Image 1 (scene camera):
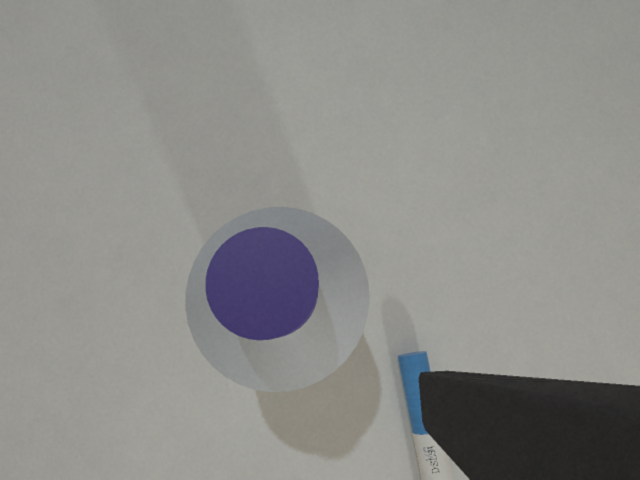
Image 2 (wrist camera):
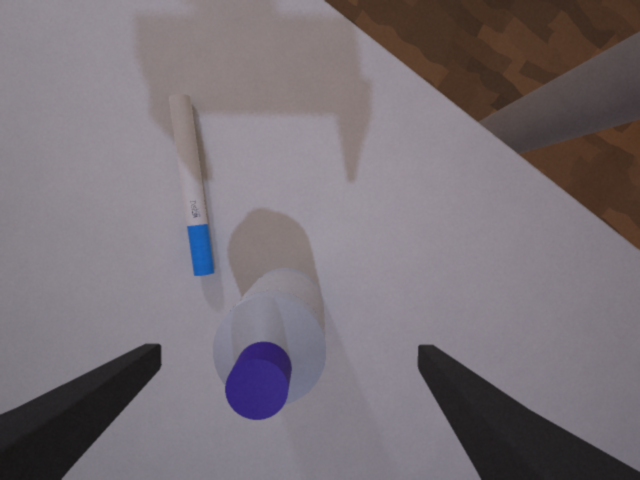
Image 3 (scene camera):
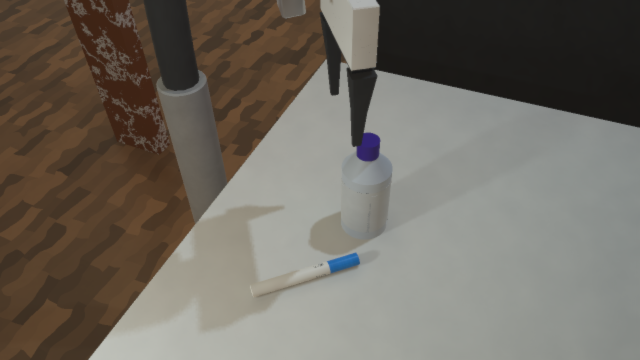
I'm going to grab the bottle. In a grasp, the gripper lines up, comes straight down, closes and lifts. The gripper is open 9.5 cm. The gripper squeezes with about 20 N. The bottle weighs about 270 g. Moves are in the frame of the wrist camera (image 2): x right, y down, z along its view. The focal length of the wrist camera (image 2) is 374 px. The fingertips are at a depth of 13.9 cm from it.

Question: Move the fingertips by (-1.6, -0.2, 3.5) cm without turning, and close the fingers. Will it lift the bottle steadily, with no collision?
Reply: No.

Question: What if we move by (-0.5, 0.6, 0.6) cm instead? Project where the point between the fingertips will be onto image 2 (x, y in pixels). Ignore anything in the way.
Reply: (278, 367)

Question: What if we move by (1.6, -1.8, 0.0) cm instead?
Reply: (333, 307)

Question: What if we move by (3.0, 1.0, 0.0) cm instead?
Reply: (371, 381)

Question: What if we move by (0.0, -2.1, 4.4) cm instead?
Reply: (297, 284)

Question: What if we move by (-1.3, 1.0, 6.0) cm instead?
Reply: (275, 340)

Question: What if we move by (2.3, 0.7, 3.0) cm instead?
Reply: (346, 351)

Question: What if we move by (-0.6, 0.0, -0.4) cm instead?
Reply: (272, 359)

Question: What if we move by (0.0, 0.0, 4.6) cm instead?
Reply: (297, 326)
